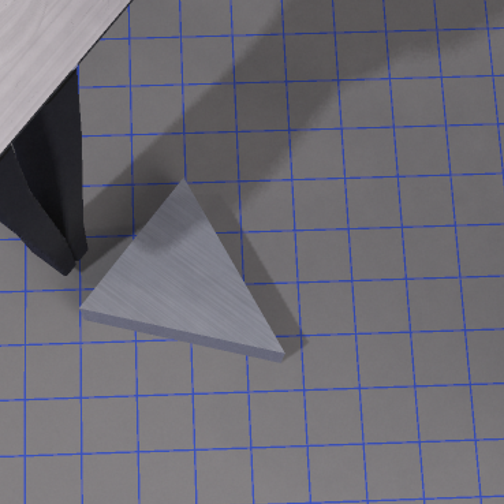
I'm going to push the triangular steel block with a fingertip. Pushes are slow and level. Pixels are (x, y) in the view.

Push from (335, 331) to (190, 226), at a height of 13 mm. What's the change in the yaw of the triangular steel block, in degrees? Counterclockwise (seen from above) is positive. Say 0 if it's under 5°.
15

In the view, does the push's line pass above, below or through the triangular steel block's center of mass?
Above it

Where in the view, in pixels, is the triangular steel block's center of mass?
(182, 285)

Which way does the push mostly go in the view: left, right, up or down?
left
